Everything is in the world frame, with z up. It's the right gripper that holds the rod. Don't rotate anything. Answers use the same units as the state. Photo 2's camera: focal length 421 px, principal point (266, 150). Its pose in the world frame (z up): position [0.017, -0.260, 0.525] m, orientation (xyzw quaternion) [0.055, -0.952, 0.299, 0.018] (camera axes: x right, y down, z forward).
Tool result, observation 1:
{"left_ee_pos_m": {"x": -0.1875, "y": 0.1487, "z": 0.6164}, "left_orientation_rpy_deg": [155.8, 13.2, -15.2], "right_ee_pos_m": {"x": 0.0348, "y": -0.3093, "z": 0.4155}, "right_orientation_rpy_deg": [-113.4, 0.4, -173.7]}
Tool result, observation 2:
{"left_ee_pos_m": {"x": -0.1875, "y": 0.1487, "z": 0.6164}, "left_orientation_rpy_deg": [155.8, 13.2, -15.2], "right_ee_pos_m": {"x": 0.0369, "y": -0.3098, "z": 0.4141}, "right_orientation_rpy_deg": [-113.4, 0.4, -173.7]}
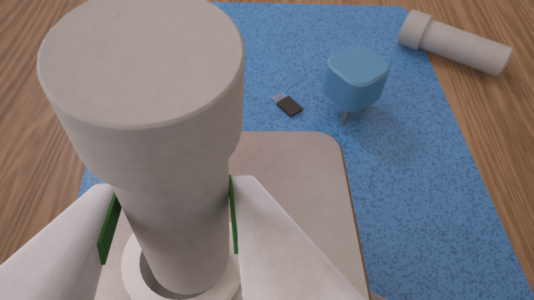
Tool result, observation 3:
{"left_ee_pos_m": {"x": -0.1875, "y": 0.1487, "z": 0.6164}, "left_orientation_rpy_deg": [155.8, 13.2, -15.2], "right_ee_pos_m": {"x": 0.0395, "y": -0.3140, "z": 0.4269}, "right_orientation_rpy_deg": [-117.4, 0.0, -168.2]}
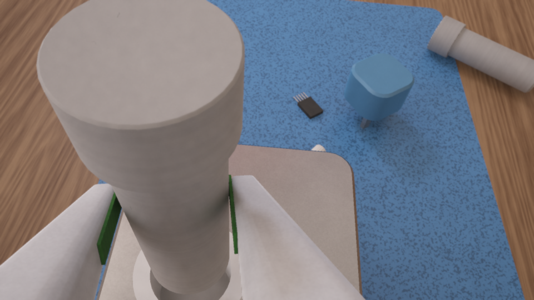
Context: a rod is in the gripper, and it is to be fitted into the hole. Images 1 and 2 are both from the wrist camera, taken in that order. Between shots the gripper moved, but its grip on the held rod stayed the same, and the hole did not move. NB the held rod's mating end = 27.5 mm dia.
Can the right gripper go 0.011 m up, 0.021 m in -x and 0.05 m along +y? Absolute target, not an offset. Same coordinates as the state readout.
{"x": 0.0185, "y": -0.2640, "z": 0.4379}

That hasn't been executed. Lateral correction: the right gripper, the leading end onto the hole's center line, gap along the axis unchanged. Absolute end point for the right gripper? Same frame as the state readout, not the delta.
{"x": 0.0405, "y": -0.3137, "z": 0.4269}
